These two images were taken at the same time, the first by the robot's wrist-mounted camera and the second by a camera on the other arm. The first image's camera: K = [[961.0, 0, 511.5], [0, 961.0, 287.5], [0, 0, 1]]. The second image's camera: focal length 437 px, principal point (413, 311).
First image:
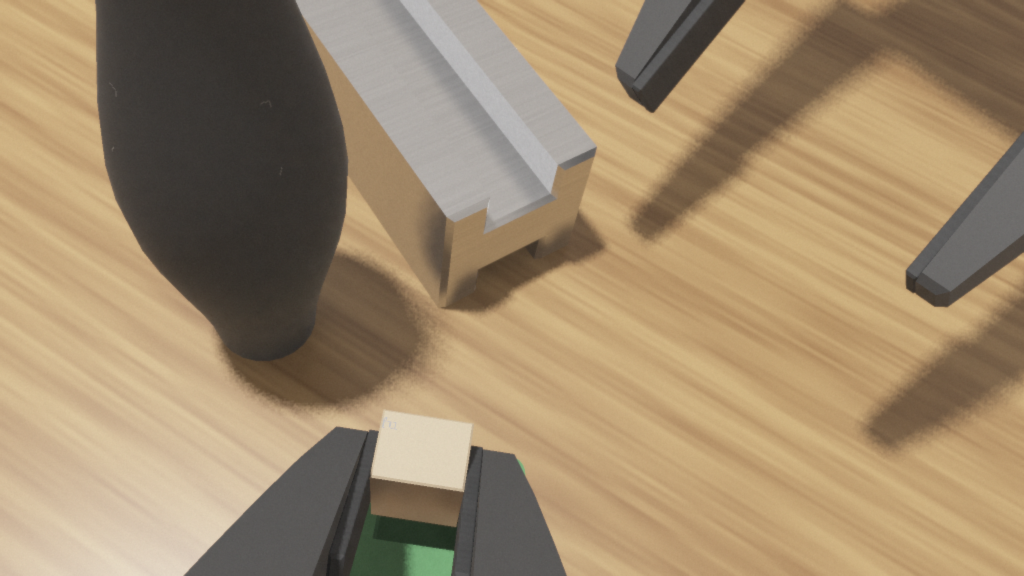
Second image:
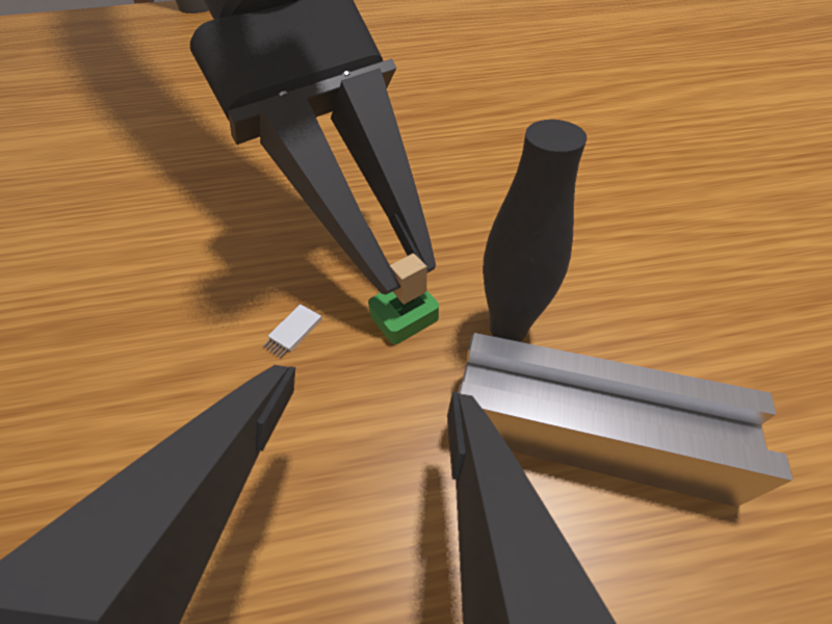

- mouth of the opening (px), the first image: (422, 510)
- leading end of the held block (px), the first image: (419, 489)
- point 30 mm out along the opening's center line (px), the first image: (429, 454)
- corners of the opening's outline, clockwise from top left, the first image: (385, 470), (471, 483), (461, 552), (372, 538)
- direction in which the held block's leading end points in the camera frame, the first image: [-0.11, 0.50, 0.86]
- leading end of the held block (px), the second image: (409, 291)
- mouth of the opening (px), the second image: (407, 302)
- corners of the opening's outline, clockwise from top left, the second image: (388, 301), (412, 288), (425, 302), (401, 316)
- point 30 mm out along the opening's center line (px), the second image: (404, 264)
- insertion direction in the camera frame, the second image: [0.03, 0.62, 0.79]
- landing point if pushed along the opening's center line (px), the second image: (409, 302)
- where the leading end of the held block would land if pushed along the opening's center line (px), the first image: (417, 504)

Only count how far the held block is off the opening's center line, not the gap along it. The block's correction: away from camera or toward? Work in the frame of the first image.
Toward the camera.
